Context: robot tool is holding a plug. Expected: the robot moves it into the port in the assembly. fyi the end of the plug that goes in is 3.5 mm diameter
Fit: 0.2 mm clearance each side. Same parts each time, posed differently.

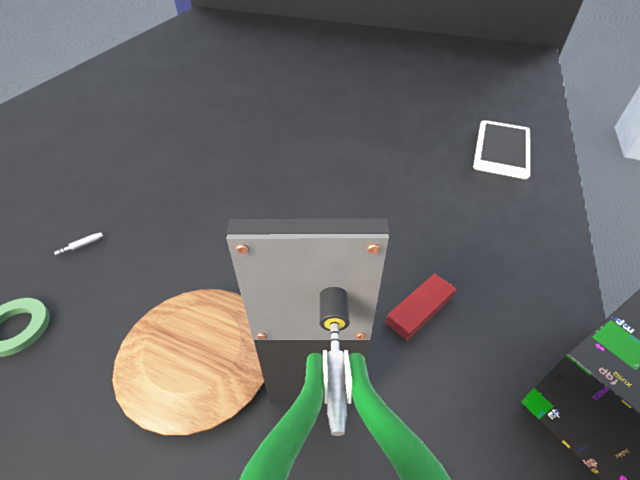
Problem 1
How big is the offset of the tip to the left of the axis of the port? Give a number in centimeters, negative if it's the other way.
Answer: 0.00
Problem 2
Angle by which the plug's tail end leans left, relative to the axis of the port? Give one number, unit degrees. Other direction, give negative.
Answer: 0
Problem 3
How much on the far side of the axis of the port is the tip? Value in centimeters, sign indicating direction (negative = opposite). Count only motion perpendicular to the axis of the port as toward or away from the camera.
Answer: 0.00
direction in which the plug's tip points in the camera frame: [0.00, -0.72, 0.69]

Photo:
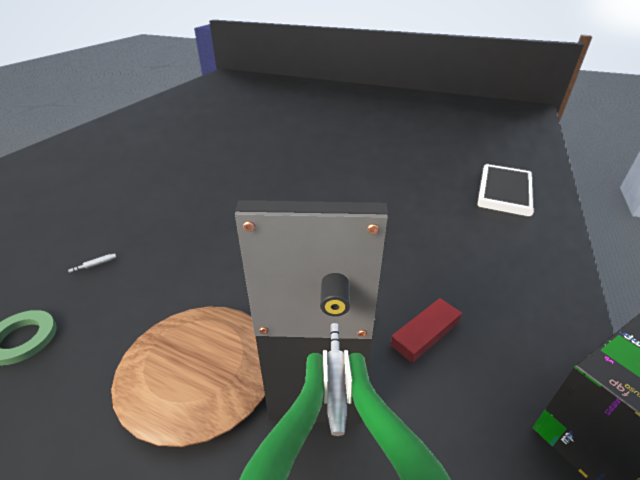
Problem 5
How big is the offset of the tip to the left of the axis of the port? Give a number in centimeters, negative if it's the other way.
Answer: 0.02
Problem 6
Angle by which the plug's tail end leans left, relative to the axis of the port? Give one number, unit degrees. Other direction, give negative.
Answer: -2
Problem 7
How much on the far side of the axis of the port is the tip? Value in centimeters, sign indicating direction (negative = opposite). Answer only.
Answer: 0.36
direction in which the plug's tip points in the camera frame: [0.00, -0.72, 0.69]

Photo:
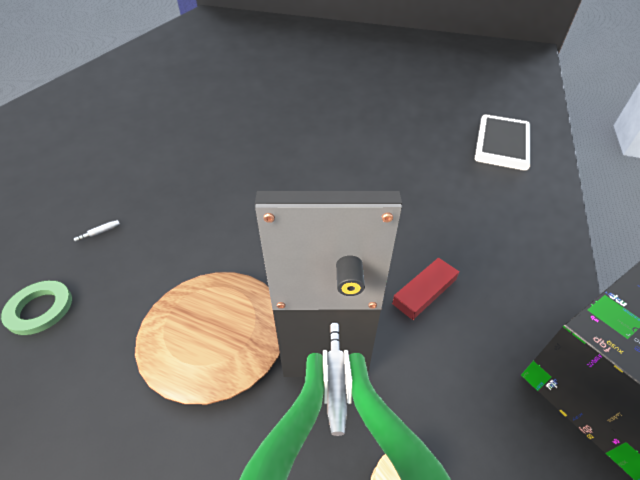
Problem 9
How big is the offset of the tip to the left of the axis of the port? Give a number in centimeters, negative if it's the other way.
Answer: 0.82
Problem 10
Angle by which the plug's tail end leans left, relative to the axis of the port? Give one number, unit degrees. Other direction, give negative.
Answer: 0
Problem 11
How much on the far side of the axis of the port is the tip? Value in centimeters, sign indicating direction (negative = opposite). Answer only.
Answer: -0.30
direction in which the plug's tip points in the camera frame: [0.00, -0.72, 0.69]

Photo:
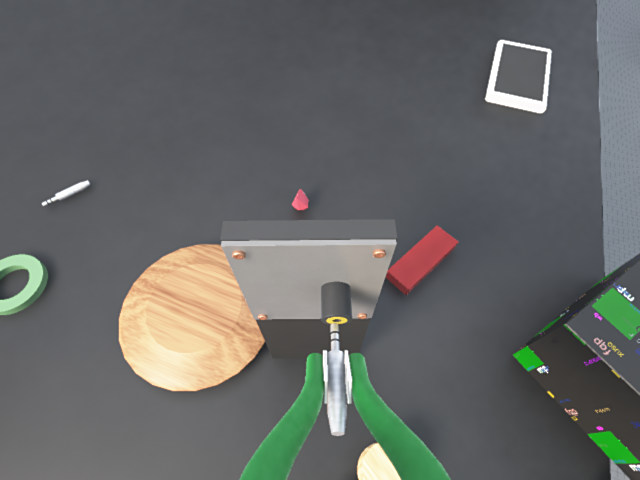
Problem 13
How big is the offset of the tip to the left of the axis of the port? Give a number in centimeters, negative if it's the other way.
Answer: 0.10
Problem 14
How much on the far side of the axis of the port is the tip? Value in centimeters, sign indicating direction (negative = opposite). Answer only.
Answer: 0.36
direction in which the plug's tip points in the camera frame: [0.00, -0.72, 0.69]

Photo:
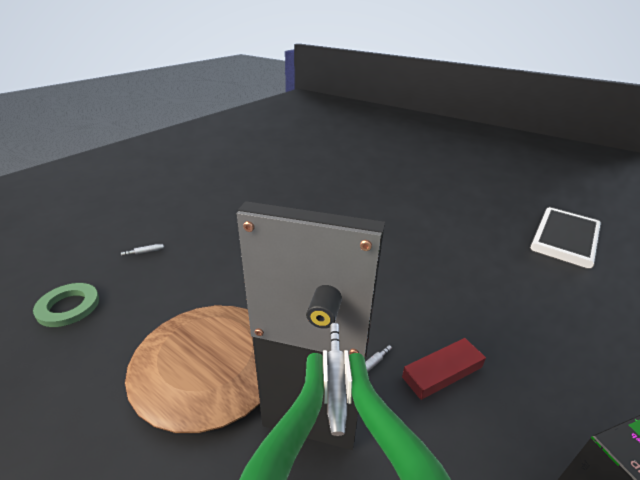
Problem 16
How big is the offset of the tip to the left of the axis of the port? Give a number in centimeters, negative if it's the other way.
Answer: -0.66
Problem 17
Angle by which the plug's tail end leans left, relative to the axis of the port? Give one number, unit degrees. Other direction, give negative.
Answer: -16
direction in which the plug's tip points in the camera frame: [0.00, -0.72, 0.69]

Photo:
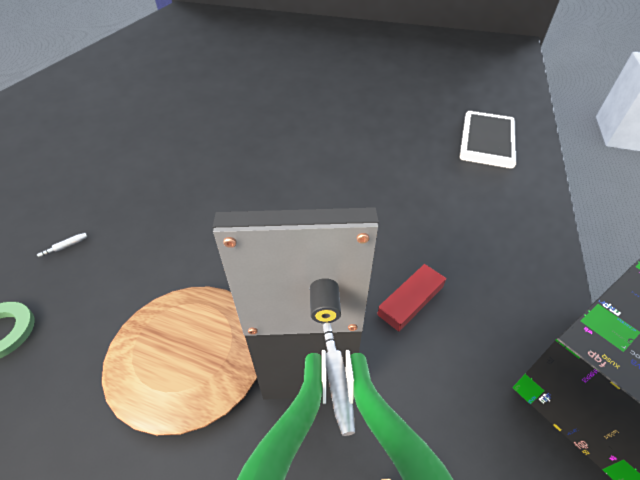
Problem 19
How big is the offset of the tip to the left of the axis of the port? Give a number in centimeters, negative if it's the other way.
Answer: -0.01
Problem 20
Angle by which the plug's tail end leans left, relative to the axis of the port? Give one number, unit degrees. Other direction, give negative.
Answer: -7
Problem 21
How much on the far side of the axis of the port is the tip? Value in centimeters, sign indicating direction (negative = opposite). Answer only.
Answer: 0.31
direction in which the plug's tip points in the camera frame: [-0.16, -0.74, 0.65]

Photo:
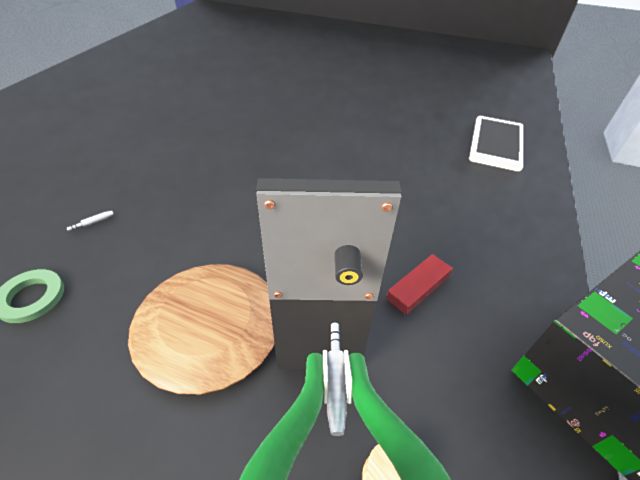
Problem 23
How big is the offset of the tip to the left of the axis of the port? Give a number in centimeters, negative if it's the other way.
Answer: 0.74
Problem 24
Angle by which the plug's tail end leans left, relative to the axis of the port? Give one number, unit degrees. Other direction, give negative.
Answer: 0
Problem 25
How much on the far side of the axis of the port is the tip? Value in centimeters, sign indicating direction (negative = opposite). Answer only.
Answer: -0.08
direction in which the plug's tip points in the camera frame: [0.01, -0.73, 0.69]

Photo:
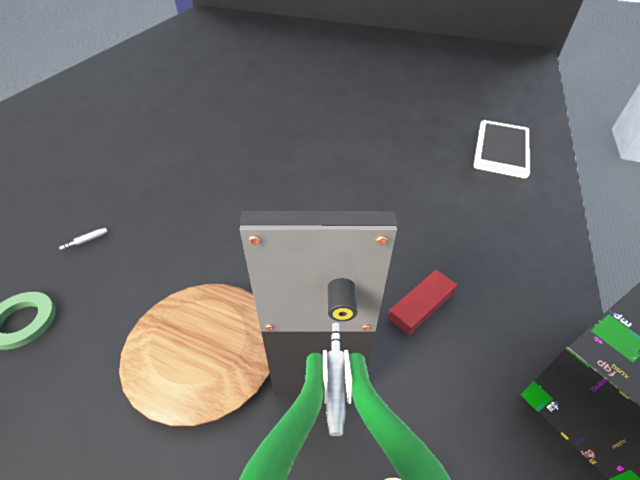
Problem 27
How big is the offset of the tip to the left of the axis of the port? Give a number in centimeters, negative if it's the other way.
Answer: 0.32
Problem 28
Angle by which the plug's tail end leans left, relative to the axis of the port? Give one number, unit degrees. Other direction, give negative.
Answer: 2
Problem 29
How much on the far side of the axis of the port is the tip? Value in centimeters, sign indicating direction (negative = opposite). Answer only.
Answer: -0.16
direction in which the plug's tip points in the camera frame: [0.03, -0.74, 0.68]
